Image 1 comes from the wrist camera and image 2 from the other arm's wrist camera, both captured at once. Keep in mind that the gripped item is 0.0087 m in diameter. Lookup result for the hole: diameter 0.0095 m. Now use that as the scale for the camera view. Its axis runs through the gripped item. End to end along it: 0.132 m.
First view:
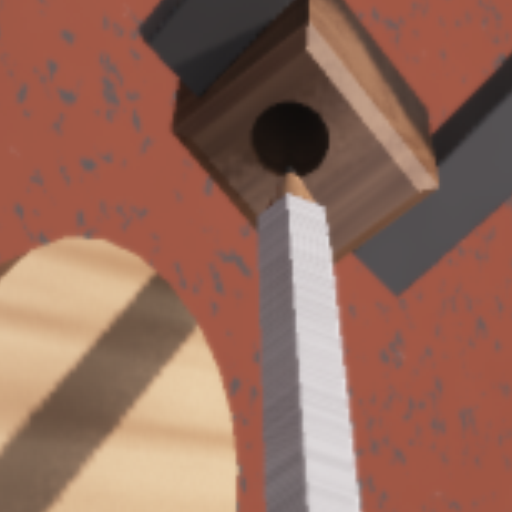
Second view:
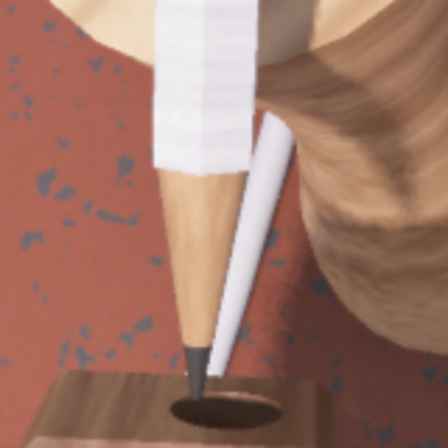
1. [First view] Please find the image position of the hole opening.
(289, 140)

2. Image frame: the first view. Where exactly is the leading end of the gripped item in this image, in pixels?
(289, 169)

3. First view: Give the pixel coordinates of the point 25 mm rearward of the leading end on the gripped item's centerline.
(294, 247)

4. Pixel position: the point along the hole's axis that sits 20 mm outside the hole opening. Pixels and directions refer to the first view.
(288, 205)

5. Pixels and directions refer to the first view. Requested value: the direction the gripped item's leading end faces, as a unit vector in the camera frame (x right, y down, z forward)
[-0.07, -0.57, 0.82]

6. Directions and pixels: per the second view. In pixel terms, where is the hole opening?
(226, 410)

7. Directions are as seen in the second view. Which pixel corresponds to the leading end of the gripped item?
(196, 397)

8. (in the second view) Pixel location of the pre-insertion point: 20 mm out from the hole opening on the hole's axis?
(234, 168)

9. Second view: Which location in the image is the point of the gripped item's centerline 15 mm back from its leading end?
(201, 224)

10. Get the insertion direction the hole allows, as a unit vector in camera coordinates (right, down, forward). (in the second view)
[-0.02, 0.92, 0.38]

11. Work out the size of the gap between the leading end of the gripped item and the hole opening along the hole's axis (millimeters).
0

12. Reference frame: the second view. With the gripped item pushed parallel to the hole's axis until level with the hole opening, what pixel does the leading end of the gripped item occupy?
(196, 399)

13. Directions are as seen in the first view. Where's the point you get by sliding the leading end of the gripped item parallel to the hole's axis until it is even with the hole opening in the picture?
(289, 169)

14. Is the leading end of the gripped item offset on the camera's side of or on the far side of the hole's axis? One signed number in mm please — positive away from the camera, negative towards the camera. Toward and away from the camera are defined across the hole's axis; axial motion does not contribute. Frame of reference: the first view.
4

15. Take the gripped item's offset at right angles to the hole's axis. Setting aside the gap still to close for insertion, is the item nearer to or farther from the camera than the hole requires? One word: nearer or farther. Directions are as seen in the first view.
farther

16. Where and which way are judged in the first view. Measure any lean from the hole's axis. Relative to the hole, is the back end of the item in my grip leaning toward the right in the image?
Yes

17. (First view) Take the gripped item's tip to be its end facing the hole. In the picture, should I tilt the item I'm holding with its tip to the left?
No

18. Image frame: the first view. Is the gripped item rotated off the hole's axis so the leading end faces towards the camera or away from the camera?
away

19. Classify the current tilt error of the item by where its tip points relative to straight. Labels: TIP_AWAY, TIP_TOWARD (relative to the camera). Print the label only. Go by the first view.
TIP_AWAY

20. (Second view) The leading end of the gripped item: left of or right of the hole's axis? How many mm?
3 mm left
